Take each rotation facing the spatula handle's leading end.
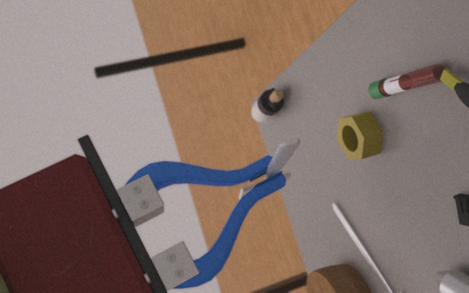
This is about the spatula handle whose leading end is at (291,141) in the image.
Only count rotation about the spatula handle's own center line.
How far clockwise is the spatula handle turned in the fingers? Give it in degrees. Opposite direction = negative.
10
